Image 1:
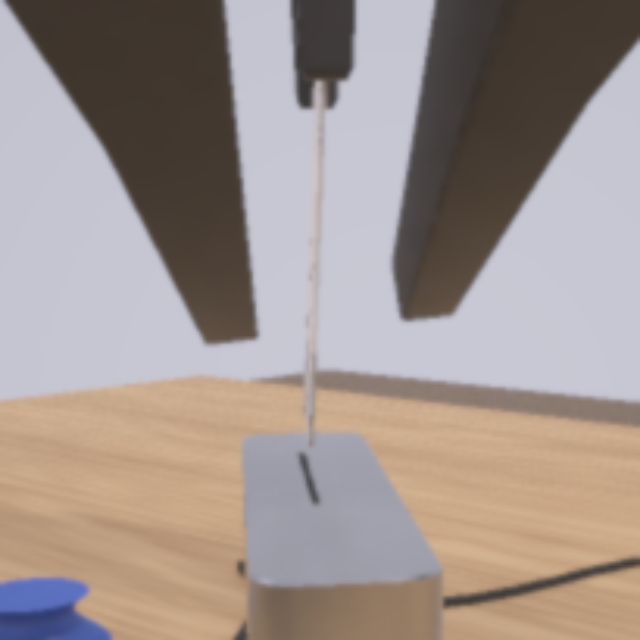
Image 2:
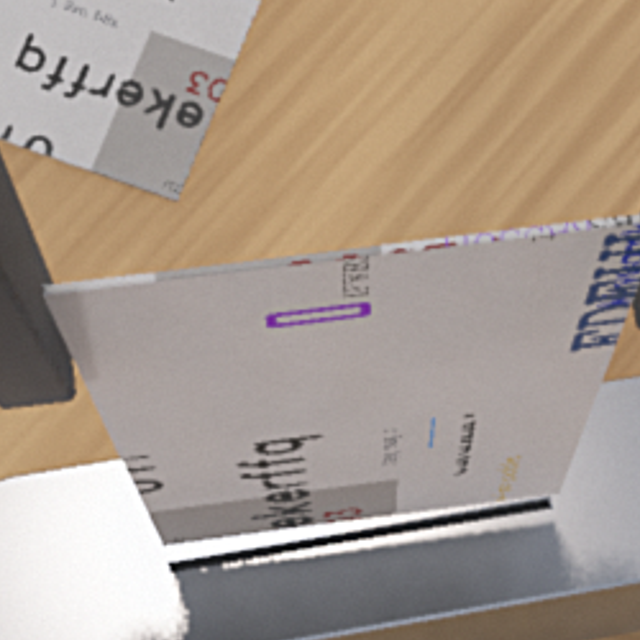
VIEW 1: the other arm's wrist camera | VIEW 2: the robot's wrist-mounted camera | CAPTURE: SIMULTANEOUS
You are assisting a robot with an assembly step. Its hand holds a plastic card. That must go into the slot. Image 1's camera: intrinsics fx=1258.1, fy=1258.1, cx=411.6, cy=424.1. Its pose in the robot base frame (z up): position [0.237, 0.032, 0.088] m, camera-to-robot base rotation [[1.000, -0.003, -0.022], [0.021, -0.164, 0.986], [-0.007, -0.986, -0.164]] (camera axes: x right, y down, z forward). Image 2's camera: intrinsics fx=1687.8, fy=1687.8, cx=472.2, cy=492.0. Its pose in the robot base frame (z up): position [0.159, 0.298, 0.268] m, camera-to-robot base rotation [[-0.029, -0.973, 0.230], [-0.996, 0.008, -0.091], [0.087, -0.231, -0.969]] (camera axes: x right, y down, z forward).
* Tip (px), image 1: (307, 426)
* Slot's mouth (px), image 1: (308, 475)
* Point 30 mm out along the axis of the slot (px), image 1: (305, 333)
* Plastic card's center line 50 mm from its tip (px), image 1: (316, 184)
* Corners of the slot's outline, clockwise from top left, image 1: (298, 452), (304, 452), (320, 503), (312, 503)
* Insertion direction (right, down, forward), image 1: [0.01, 0.99, 0.16]
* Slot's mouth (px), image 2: (362, 534)
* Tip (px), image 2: (362, 517)
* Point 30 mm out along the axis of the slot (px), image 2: (368, 484)
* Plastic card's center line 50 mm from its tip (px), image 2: (360, 392)
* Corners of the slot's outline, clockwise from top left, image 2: (174, 561), (543, 498), (545, 508), (176, 571)
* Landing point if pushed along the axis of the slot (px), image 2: (361, 533)
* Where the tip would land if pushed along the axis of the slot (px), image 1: (308, 475)
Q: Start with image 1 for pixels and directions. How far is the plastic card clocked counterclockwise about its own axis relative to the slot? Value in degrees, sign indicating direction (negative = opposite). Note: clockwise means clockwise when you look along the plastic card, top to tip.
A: -2
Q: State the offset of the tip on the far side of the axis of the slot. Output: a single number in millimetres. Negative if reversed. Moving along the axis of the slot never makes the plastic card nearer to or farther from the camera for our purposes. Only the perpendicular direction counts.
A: 0.2
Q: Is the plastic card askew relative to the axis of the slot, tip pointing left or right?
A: Left
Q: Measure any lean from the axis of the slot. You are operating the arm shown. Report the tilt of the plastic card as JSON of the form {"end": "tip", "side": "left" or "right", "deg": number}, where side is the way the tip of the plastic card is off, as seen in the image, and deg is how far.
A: {"end": "tip", "side": "left", "deg": 3}
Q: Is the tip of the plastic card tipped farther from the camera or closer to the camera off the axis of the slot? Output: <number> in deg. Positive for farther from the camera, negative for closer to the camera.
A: -1
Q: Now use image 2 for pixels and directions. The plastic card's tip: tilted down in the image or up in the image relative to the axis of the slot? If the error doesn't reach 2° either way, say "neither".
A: Down
